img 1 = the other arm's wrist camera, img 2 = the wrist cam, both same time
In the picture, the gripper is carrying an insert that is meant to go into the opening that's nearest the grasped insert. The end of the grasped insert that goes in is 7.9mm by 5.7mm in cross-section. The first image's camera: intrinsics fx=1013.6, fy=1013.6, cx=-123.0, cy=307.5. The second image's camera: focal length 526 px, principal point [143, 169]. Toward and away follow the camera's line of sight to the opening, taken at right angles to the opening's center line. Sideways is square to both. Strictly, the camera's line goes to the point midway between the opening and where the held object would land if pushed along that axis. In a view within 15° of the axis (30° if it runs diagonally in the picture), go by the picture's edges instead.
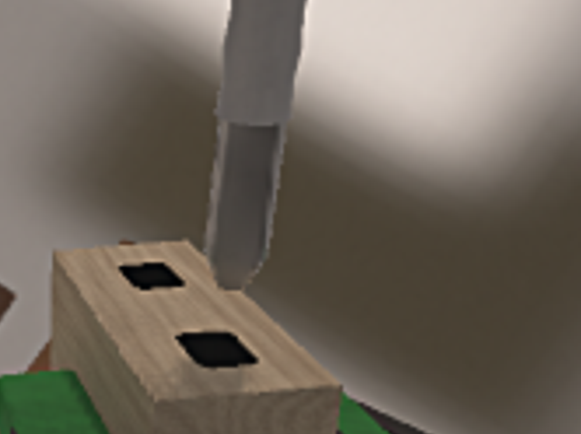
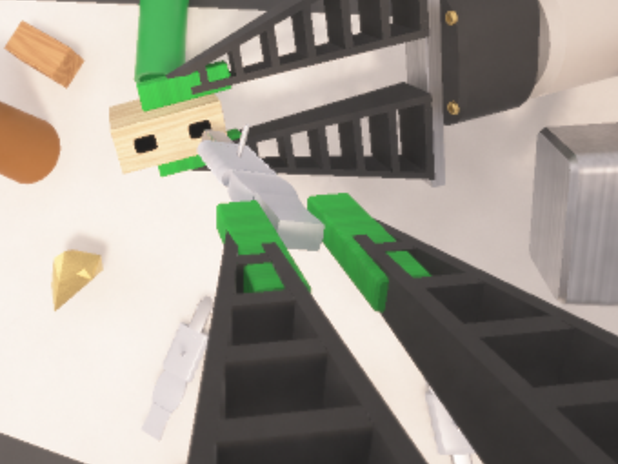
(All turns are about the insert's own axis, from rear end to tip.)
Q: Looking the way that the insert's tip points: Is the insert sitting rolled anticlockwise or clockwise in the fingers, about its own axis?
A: Clockwise
